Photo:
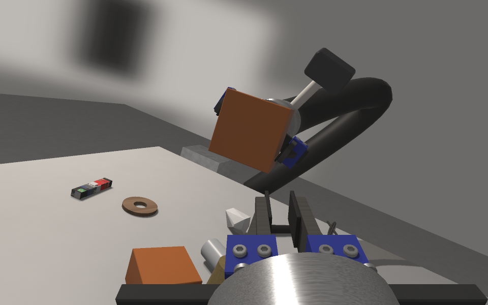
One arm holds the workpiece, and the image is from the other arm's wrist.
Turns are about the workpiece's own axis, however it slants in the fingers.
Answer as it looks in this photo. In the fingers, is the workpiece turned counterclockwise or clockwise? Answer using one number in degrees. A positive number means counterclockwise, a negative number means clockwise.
18
